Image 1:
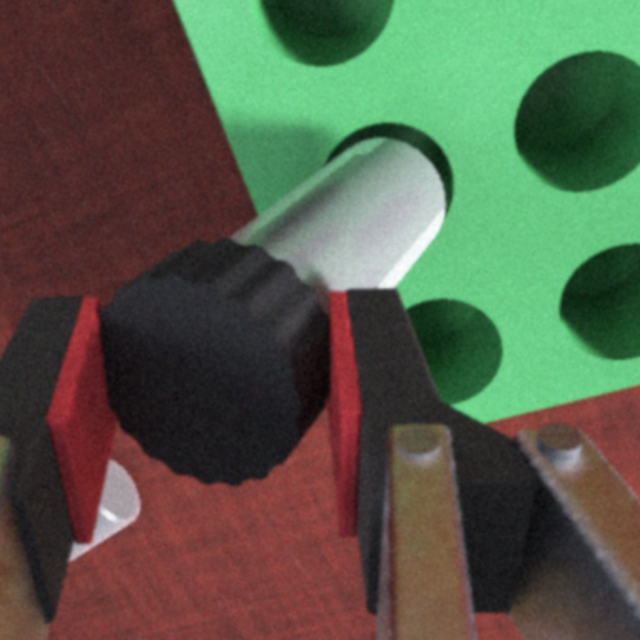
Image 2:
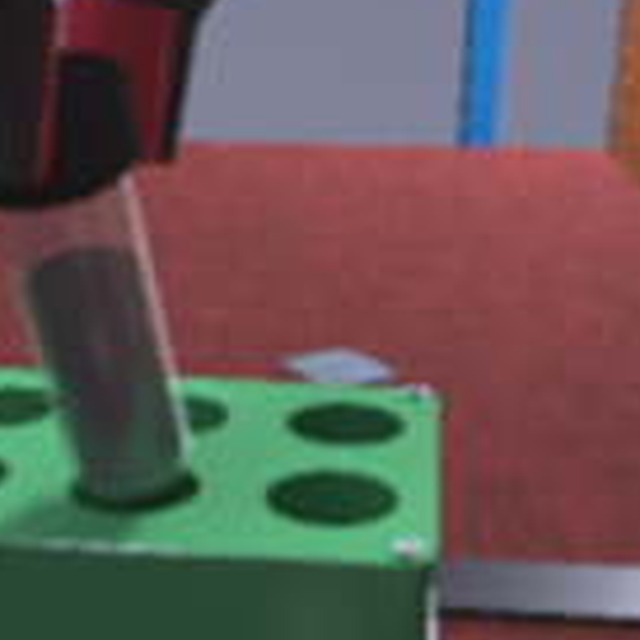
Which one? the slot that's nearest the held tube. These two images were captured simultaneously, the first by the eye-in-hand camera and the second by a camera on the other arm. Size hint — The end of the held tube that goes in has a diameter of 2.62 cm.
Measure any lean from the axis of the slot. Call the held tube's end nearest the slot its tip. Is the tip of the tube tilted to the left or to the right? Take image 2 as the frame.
The tip is tilted to the right.
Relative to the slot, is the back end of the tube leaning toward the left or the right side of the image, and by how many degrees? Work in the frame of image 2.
Toward the left side, 10 degrees
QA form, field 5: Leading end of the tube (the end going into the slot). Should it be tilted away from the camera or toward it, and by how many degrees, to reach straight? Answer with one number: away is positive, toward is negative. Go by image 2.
-16°
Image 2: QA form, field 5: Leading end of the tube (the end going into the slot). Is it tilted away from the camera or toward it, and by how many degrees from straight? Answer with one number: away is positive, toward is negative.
16°
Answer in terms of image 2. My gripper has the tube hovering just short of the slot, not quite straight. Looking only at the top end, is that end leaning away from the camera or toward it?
Toward the camera.
